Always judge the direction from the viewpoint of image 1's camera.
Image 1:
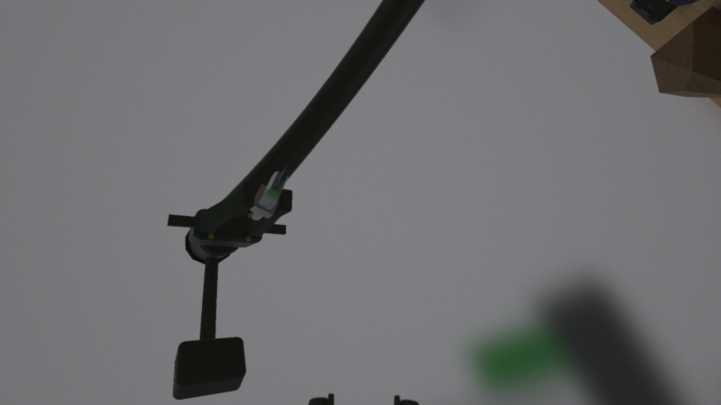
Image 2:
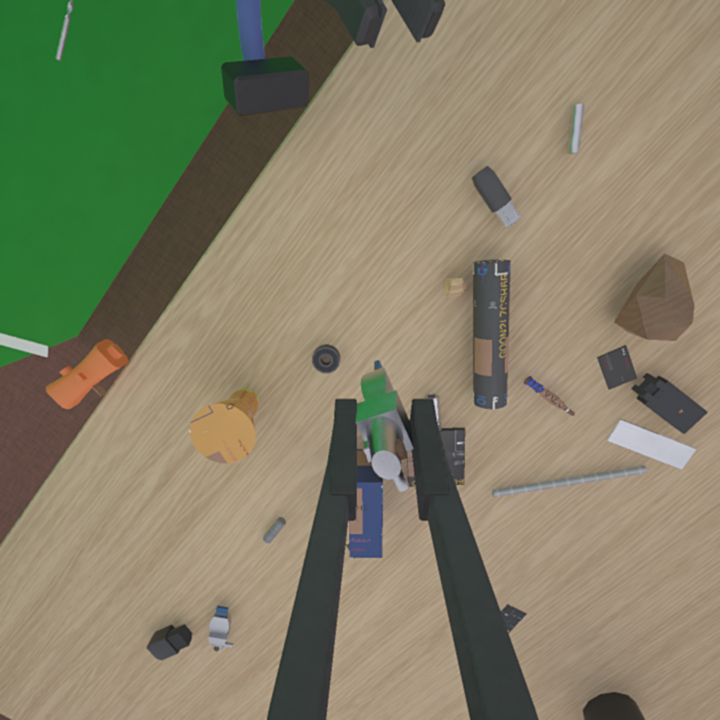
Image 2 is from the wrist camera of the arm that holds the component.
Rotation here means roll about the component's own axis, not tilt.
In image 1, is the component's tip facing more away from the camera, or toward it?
toward

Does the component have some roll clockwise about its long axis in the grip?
yes
